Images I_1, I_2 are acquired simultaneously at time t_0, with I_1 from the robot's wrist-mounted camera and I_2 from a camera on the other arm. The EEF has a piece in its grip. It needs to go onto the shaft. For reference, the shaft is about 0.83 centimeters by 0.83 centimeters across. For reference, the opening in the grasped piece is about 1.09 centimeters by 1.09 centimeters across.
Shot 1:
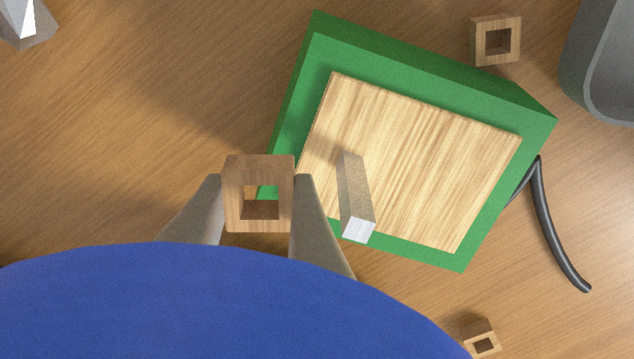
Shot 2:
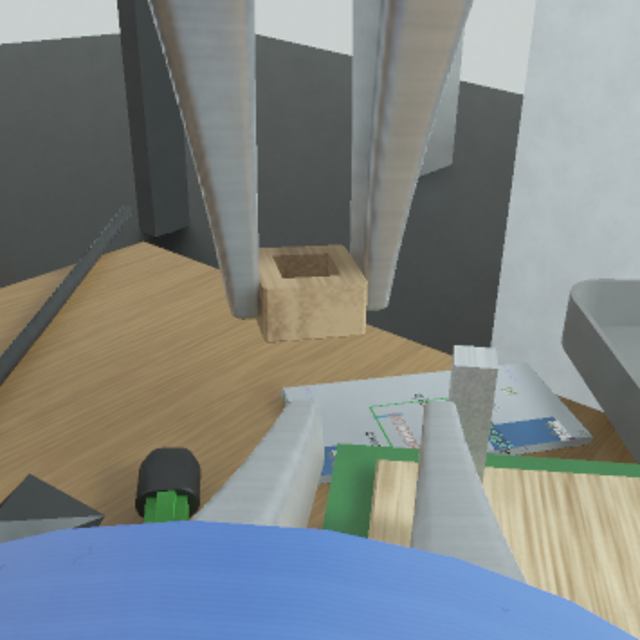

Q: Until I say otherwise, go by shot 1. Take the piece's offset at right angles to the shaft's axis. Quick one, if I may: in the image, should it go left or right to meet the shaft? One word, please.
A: right
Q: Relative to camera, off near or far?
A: Near
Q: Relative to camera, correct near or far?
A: Far
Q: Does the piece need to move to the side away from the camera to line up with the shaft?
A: Yes
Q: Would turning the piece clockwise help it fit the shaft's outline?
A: Yes.
